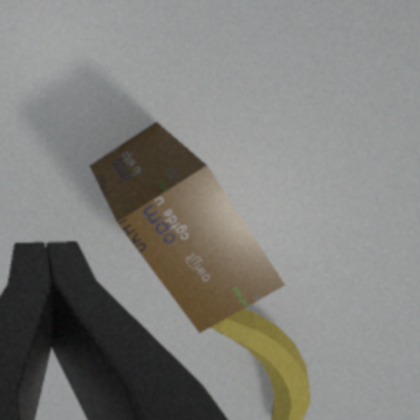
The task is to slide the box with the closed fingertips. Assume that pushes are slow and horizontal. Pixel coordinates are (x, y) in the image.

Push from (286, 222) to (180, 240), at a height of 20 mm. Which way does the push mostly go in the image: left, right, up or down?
left

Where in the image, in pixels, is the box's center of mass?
(176, 218)

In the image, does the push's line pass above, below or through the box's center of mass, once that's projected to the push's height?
Below it

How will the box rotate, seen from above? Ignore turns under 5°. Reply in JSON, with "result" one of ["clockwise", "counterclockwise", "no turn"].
{"result": "clockwise"}
